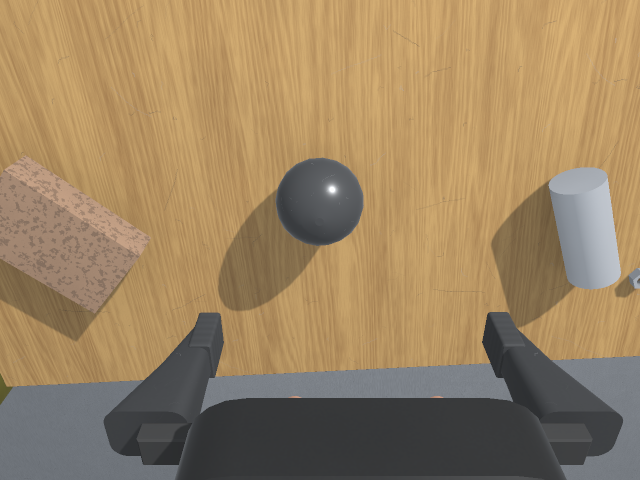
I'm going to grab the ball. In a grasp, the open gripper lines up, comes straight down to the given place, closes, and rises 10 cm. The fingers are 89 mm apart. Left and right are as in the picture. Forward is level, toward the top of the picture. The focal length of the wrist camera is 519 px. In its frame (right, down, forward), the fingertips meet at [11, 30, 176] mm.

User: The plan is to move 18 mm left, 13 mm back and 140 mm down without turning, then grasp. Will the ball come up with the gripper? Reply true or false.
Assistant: true

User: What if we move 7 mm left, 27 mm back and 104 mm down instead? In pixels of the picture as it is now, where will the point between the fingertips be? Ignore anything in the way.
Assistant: [329, 246]

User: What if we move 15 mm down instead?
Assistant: [351, 301]

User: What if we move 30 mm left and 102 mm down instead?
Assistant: [284, 201]
